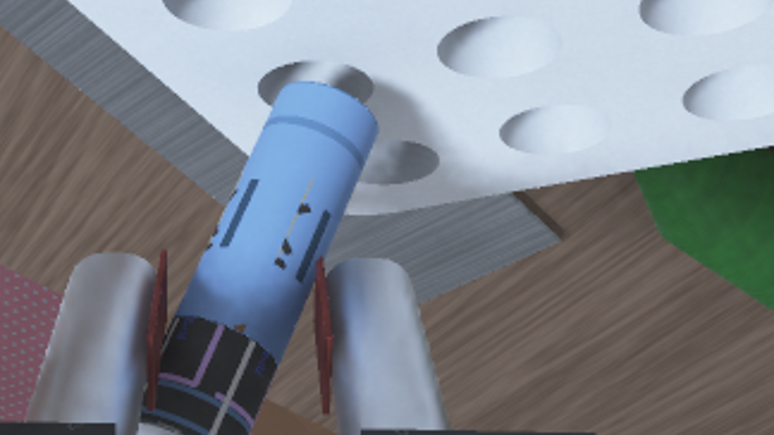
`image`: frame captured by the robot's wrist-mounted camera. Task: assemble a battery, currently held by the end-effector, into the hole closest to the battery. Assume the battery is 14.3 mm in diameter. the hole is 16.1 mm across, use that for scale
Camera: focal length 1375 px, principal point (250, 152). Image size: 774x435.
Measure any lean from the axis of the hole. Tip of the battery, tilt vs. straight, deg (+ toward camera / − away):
-4°

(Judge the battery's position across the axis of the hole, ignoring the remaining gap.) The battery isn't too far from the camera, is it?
No, it isn't.

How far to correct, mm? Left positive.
1.9 mm

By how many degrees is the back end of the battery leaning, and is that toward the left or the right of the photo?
22°, toward the left.
